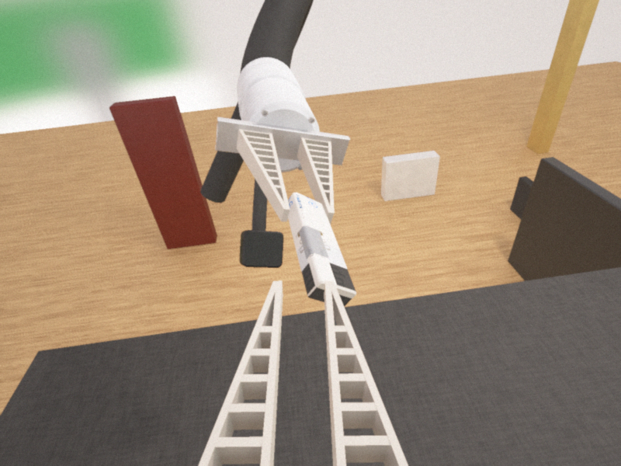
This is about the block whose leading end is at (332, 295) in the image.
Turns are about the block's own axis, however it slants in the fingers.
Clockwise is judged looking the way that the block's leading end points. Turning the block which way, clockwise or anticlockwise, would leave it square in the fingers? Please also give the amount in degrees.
clockwise, 21°
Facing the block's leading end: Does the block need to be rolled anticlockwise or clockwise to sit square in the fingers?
anticlockwise
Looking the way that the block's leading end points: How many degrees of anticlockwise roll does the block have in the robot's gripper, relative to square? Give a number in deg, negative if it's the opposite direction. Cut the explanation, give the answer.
21
